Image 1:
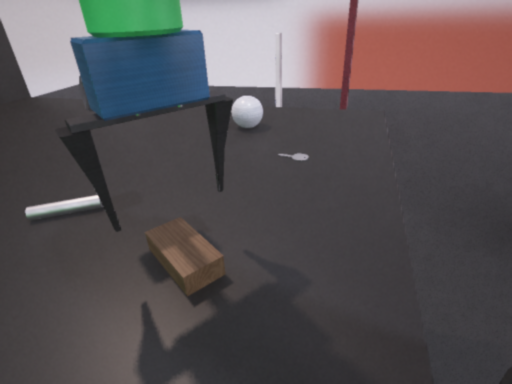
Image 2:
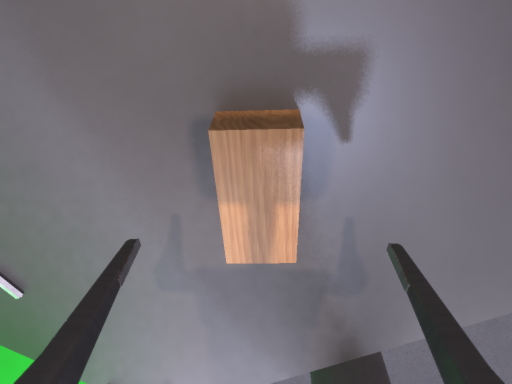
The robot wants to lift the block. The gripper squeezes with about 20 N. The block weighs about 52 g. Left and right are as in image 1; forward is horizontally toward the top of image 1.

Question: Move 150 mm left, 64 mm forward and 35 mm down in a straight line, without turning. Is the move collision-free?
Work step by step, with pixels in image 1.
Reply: Path of the gripper's tip: [173, 209] to [67, 207]
Height above the table: 59 mm to 25 mm
Nothing is in the way.
Answer: Yes
